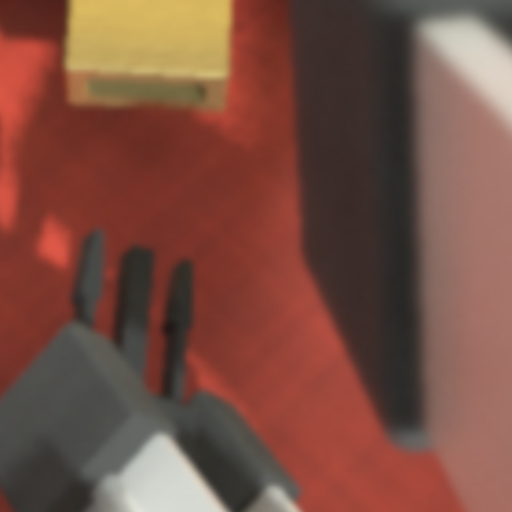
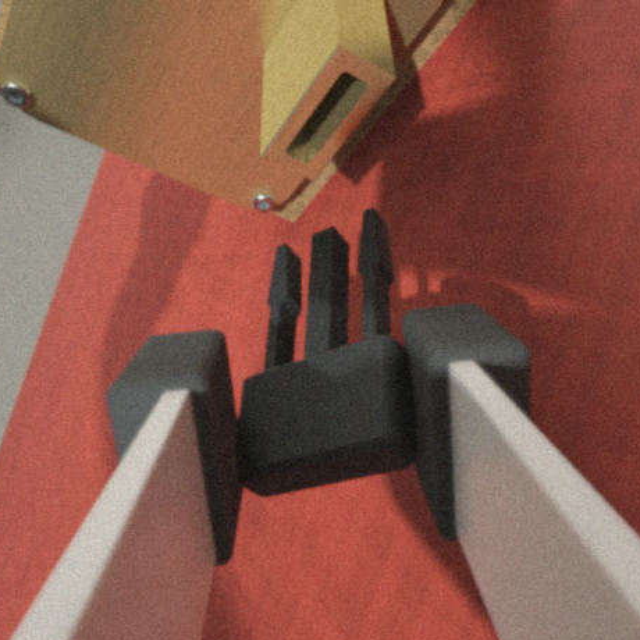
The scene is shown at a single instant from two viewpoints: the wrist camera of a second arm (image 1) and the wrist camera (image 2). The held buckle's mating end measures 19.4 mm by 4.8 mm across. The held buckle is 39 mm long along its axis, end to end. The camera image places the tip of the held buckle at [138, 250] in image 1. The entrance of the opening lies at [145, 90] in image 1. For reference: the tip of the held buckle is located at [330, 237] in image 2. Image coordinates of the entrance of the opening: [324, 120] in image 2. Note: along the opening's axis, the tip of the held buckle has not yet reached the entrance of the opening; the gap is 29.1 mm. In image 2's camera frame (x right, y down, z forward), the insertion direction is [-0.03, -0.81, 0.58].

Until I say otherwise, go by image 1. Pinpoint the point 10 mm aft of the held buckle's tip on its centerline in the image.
[132, 309]
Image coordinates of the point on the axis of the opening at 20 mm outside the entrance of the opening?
[140, 198]
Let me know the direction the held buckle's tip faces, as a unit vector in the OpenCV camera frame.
[0.13, -0.78, 0.61]
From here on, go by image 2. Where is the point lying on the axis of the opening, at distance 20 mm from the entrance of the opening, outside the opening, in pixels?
[328, 196]
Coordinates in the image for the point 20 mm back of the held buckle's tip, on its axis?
[326, 344]
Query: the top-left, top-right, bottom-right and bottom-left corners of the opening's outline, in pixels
[343, 69], [370, 85], [308, 165], [283, 152]
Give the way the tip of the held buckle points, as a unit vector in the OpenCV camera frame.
[0.04, -0.82, 0.58]
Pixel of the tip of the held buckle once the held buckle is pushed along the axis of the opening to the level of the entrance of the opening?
[324, 120]
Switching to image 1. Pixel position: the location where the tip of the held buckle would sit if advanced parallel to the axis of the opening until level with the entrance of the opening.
[146, 90]
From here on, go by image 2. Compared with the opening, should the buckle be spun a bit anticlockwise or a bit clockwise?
anticlockwise
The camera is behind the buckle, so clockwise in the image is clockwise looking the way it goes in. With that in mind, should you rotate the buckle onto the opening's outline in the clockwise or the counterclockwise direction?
Rotate it in the counterclockwise direction.
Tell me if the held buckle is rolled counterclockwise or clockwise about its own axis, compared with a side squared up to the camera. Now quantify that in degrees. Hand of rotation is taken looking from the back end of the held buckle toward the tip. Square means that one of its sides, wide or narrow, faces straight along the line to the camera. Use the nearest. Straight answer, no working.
33 deg counterclockwise
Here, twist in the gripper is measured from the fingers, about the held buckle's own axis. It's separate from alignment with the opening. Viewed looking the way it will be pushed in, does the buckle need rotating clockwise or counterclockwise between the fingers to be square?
clockwise
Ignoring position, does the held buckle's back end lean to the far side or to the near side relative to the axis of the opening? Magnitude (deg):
0 deg
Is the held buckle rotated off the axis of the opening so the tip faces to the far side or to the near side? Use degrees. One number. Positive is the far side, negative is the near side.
0
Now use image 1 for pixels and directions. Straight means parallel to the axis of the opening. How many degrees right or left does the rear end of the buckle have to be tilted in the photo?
3° right.
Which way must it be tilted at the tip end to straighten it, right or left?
left
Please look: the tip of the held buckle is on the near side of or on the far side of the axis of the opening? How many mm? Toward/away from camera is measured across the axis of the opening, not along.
0.1 mm to the near side
